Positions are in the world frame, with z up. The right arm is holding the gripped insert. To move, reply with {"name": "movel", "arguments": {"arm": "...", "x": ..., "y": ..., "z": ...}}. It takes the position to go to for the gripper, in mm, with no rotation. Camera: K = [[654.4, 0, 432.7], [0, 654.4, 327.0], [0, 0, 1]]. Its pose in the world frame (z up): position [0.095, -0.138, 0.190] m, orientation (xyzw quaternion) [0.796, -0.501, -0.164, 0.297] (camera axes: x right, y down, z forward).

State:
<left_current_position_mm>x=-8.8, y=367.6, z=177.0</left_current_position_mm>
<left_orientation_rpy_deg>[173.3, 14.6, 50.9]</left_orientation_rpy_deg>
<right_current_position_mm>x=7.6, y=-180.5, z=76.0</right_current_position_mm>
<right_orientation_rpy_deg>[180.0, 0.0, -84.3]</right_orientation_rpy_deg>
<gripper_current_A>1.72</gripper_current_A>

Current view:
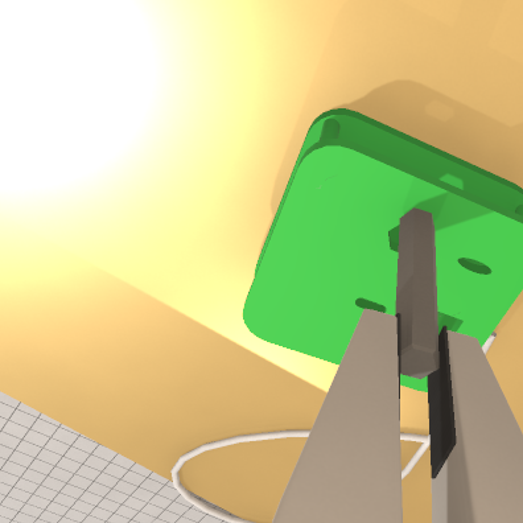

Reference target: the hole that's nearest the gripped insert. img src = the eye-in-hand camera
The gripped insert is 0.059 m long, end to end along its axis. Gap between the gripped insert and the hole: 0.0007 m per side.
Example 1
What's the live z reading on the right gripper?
76.0 mm
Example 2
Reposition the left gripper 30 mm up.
{"name": "movel", "arguments": {"arm": "left", "x": -8.8, "y": 367.6, "z": 207.0}}
